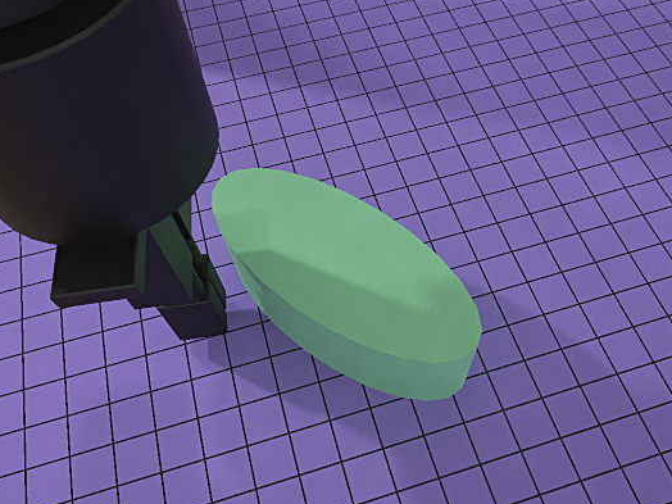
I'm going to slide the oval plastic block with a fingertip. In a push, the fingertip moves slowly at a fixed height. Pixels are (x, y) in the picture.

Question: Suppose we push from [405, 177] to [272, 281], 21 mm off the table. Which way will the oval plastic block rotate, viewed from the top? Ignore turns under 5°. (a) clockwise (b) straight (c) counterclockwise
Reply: c
